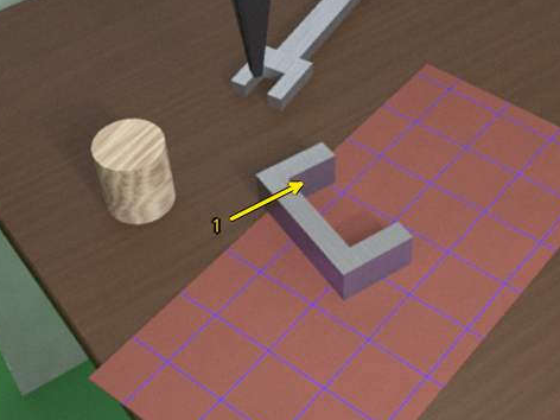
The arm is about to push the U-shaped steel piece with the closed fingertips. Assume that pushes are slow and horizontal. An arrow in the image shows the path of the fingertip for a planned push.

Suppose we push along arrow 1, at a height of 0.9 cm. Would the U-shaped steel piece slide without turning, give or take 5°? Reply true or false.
false
